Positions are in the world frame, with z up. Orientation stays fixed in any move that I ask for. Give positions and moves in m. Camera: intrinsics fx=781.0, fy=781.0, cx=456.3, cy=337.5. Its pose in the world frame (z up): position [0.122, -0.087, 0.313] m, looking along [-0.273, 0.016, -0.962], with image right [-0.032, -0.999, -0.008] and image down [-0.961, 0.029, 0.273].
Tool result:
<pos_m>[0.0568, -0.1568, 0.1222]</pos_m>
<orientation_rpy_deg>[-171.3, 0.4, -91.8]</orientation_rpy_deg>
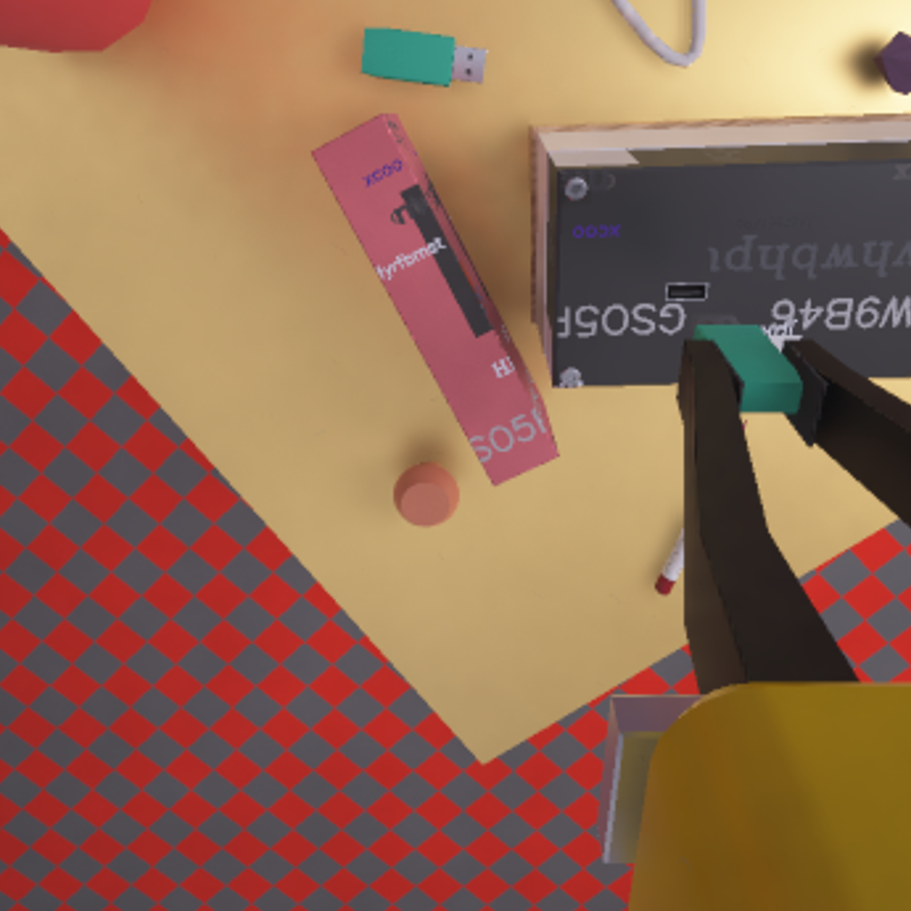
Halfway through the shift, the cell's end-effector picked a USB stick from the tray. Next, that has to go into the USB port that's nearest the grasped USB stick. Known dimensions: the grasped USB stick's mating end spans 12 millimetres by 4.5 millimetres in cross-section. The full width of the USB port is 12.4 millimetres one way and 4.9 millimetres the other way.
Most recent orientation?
[-171.3, 0.4, -91.8]
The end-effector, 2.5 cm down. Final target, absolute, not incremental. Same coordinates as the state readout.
[0.0568, -0.1568, 0.0972]
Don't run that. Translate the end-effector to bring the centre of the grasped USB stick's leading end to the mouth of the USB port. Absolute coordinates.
[0.0598, -0.1569, 0.0951]
